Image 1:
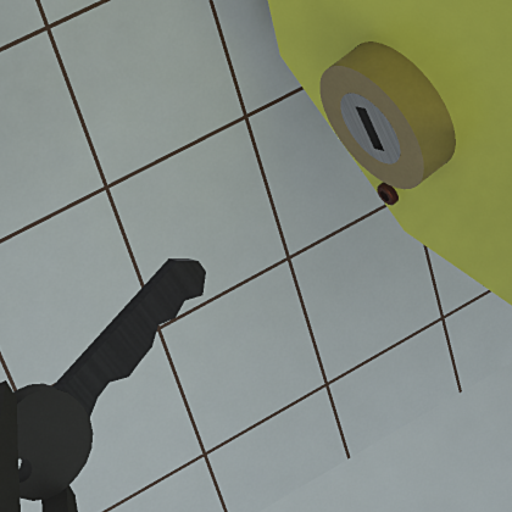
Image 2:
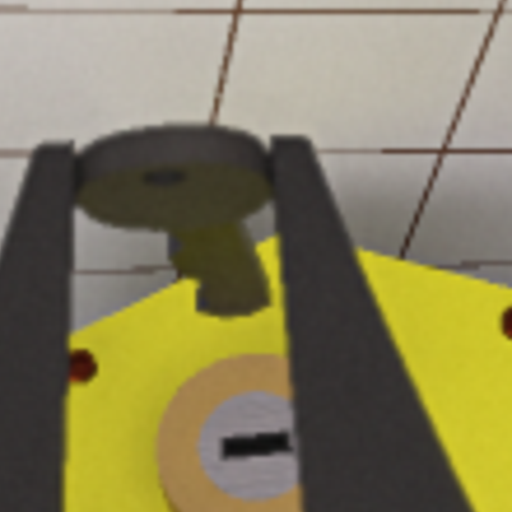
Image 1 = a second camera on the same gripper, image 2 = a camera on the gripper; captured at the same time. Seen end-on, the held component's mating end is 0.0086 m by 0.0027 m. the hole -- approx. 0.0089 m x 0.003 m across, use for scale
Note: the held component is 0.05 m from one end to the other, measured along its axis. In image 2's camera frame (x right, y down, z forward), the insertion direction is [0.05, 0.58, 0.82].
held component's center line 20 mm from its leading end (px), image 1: (120, 350)
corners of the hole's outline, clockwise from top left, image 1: (355, 106), (365, 108), (384, 151), (374, 148)
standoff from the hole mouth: 38.9 mm
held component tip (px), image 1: (197, 265)
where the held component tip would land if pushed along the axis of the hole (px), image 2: (251, 445)
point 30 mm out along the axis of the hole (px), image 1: (236, 231)
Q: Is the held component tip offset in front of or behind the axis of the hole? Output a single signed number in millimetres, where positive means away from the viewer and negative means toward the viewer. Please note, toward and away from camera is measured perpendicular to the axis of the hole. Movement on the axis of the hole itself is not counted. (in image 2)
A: 0.0
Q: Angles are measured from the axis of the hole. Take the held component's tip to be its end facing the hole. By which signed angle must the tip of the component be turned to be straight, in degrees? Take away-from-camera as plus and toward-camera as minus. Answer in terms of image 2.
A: -9°
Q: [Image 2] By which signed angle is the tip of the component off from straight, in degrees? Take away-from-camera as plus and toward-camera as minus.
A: +9°
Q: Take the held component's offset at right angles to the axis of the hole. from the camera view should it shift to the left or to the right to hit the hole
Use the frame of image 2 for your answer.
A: to the right
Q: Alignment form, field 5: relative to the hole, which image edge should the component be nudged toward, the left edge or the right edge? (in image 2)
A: Right edge
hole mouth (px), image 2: (256, 445)
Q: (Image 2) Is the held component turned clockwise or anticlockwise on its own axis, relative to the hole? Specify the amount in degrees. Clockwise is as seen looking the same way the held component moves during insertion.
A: 2° clockwise
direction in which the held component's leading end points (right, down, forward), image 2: [0.14, 0.42, 0.89]
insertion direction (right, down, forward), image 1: [0.79, -0.60, 0.12]
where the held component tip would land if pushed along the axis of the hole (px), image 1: (371, 131)
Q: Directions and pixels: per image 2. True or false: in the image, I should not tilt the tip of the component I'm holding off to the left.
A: False
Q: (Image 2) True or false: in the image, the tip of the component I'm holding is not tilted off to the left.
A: True
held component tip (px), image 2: (236, 305)
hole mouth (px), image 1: (370, 128)
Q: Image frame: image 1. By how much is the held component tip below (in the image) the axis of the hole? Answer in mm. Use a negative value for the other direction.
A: 0.5
